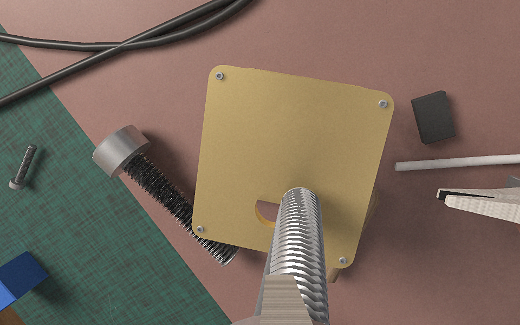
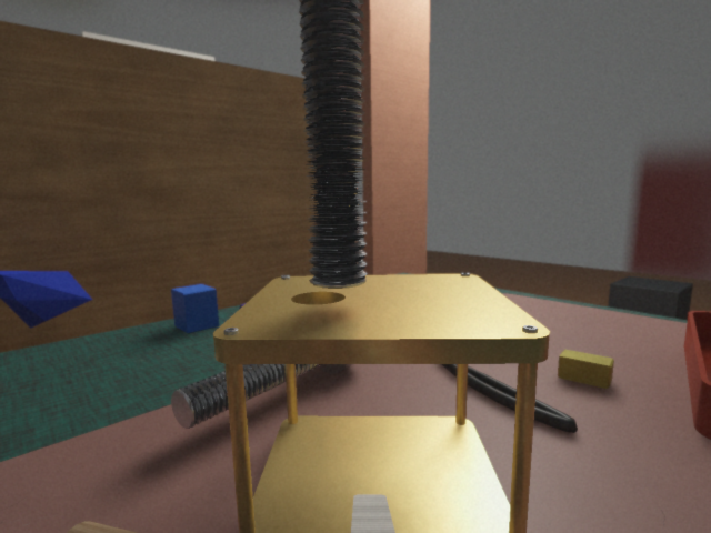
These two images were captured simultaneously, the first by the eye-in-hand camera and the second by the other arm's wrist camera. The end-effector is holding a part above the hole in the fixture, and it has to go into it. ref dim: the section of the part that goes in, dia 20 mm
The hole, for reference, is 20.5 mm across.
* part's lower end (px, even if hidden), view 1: [300, 205]
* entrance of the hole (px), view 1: [273, 209]
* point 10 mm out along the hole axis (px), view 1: [271, 217]
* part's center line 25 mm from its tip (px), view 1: [298, 226]
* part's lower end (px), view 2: [338, 282]
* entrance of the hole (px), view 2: [318, 297]
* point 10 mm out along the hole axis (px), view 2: [317, 271]
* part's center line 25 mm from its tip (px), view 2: [336, 208]
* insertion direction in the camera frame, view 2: [0.02, 0.98, 0.19]
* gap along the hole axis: 8 mm
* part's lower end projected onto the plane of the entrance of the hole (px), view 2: [338, 306]
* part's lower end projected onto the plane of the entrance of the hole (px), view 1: [300, 199]

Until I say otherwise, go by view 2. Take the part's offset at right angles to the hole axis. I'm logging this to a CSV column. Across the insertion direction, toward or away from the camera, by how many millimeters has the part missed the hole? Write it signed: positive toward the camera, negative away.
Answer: 13
